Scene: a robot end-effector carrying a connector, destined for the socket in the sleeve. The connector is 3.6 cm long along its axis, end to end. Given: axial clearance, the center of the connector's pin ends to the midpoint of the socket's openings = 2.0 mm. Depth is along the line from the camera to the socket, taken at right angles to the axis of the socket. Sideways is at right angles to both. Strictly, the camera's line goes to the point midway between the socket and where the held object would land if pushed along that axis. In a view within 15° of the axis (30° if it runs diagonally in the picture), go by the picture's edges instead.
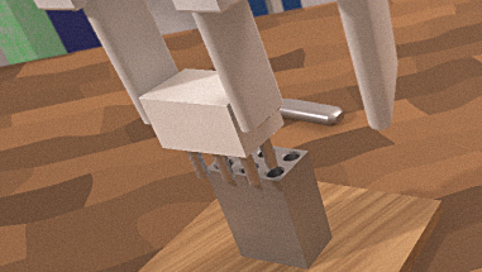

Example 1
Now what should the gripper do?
Move the connector 8.2 mm right and 7.6 mm to the far side. Then slide it straight in.
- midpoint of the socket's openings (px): (257, 160)
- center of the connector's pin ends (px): (238, 170)
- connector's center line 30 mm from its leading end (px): (210, 100)
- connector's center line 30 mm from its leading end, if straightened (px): (212, 101)
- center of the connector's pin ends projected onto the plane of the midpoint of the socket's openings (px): (240, 174)
